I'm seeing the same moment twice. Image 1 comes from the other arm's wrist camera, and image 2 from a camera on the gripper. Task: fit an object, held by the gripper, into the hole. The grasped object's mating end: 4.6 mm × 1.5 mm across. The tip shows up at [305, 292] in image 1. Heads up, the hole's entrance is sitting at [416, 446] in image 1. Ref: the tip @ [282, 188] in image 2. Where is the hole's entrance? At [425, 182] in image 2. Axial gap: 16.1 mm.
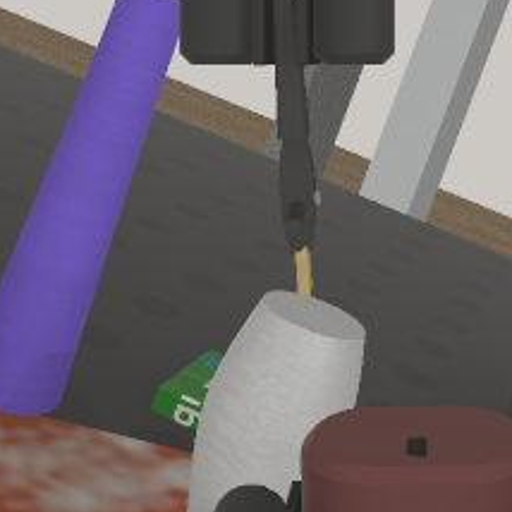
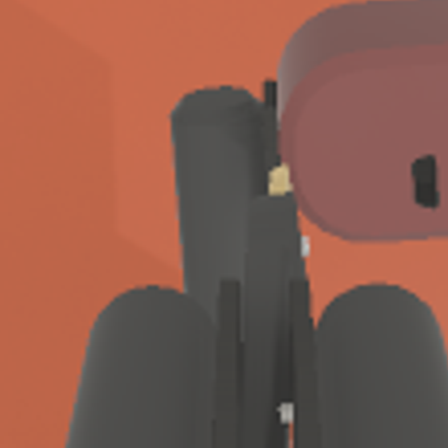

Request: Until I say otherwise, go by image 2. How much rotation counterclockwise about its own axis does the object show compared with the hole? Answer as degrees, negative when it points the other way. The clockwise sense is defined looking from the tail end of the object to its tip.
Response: 3
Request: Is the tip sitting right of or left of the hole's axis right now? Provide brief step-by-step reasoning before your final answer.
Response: Tip at [282, 188], hole at [425, 182]
Gap along the axis ≈ 16.1 mm
Pushed straight in, it lands at [278, 118]
Its miss has a component of 135.7 px left
Scale that way ≈ 10.43 px/mm
Offset = 135.7 / 10.43 = 13.0 mm
Answer: Left
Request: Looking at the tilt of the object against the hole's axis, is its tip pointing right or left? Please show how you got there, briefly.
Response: Tip at [282, 188]
30 mm back along its center line: [266, 366]
If it were straight, that would be at [291, 364]
The difference has a component of 24.8 px left
At about 14.02 px/mm, that's 24.8 / 14.02 = 1.8 mm
Its tail end leans asin(1.8 / 30) = 3° that way, so its tip points right
Answer: Right
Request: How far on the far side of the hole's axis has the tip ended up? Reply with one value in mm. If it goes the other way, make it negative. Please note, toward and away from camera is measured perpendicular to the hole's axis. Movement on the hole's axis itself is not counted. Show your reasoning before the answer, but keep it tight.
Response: Image 2: tip at [282, 188], hole at [425, 182]
Image 1: tip at [305, 292], hole at [416, 446]
Let g be the gap along the axis, d the offset away from image 2's camera, and s the offset to the right in image 2
s ≈ -13.0 mm
In image 2 it looks -2.1 mm out along the axis: 0.4 g + 0.91 d + 0.08 s = -2.1
In image 1 it looks 17.7 mm out along the axis: 0.91 g - 0.41 d + 0.03 s = 17.7
Solving: g = 16.2 mm, d = -8.3 mm
Answer: -8.3
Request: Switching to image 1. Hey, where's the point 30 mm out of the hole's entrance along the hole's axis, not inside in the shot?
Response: [416, 191]
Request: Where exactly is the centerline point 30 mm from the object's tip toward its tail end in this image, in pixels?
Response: [288, 46]
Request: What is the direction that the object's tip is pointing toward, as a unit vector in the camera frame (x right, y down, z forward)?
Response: [0.06, 1.00, 0.08]
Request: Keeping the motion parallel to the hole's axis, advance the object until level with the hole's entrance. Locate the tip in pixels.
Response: [306, 420]
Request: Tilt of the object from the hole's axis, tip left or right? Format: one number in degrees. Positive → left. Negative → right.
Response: -3
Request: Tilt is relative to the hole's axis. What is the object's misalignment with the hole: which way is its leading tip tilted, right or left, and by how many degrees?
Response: Right, 3 degrees
